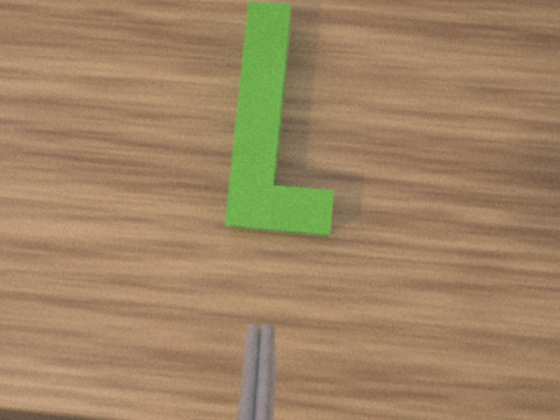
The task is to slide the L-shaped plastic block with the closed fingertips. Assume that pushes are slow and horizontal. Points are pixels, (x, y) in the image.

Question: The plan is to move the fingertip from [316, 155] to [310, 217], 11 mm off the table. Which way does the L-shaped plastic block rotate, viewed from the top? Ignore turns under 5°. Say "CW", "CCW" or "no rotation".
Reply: CW
